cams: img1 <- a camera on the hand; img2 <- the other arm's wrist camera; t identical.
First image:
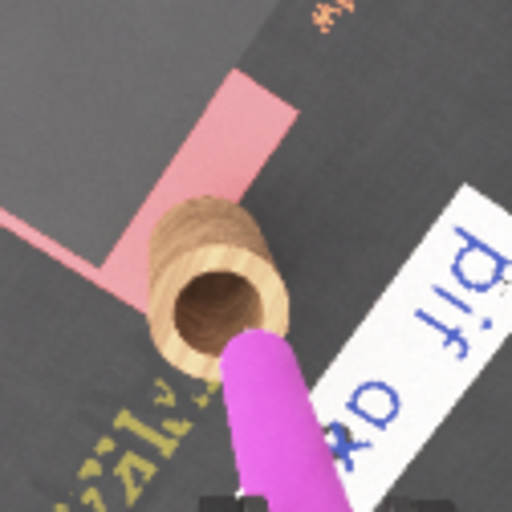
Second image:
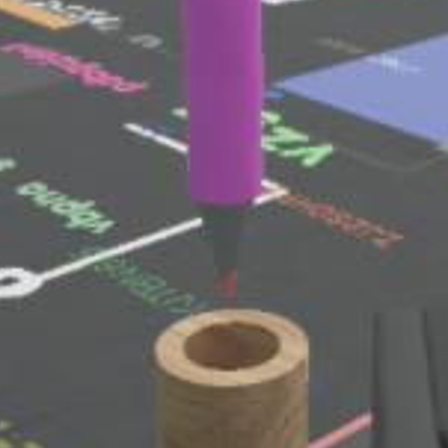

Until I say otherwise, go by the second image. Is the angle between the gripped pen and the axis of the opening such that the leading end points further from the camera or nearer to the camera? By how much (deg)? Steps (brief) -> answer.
If it were straight, the gripped pen would be seen about 63° from end-on
It's seen about 63° from end-on
Its tail end leans 63 - 63 = 0°
Final answer: 0 degrees

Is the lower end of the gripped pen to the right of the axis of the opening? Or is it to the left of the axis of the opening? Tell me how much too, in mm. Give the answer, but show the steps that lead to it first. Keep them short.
Leading end at (227, 294), opening at (231, 345)
Gap along the axis ≈ 9.9 mm
Pushed straight in, it lands at (229, 358)
Its miss has a component of 3.0 px to the left
Scale that way ≈ 7.26 px/mm
Offset = 3.0 / 7.26 = 0.4 mm
Final answer: left, 0.4 mm

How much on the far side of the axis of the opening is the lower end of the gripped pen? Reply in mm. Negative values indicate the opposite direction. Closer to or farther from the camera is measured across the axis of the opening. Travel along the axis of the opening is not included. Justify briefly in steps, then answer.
The second image: leading end at (227, 294), opening at (231, 345)
The first image: leading end at (247, 329), opening at (218, 313)
Let g be the gap along the axis, d the offset away from the second image's camera, and s the offset to the right in the second image
s ≈ -0.4 mm
In the second image it looks 6.8 mm out along the axis: 0.87 g + 0.49 d = 6.8
In the first image it looks 3.6 mm across the axis (right is positive): -1.0 d - 0.09 s = 3.6
Solving: g = 9.8 mm, d = -3.6 mm
Final answer: -3.6
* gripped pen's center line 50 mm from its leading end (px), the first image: (289, 480)
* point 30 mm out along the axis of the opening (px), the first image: (233, 383)
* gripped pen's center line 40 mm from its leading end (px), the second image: (222, 9)
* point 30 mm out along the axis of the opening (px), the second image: (228, 146)
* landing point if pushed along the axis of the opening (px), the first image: (242, 309)
